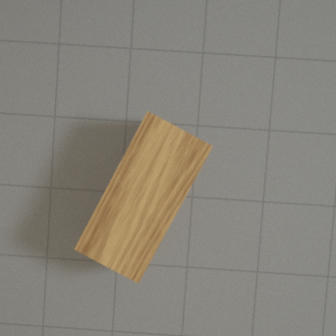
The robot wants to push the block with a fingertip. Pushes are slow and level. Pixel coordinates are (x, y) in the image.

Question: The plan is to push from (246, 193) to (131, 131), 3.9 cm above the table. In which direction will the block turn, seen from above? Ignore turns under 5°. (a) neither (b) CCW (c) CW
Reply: b
